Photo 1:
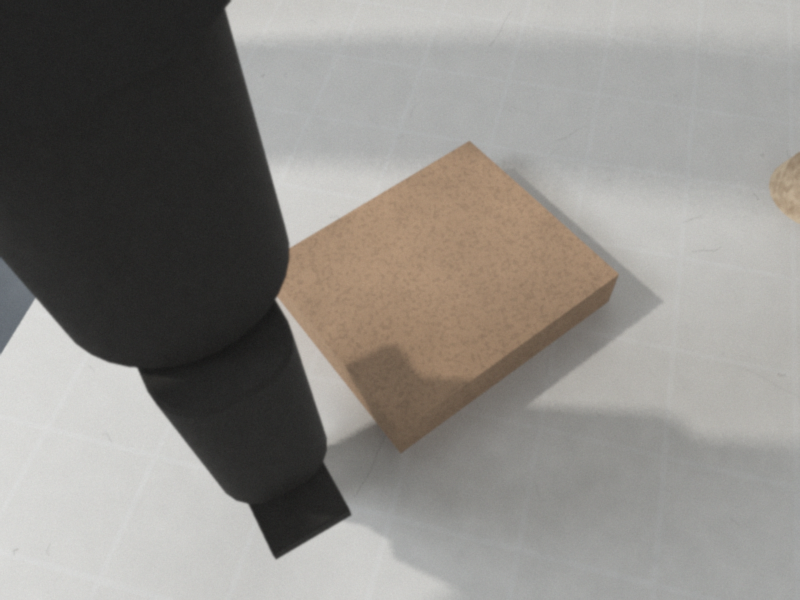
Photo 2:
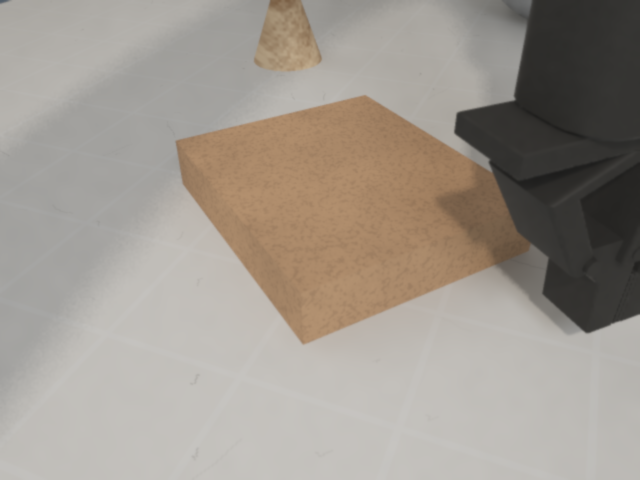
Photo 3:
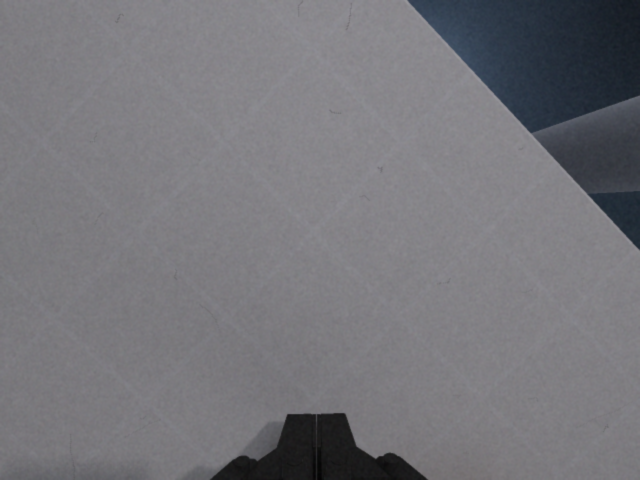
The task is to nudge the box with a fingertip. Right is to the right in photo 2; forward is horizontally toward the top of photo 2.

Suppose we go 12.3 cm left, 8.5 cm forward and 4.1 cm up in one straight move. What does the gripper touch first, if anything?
Nothing
